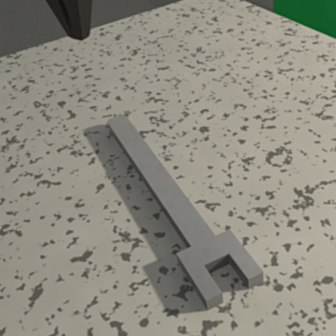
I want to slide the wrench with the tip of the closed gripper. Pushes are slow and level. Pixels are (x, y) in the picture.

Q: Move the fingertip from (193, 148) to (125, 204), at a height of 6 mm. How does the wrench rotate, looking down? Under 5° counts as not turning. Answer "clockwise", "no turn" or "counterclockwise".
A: counterclockwise
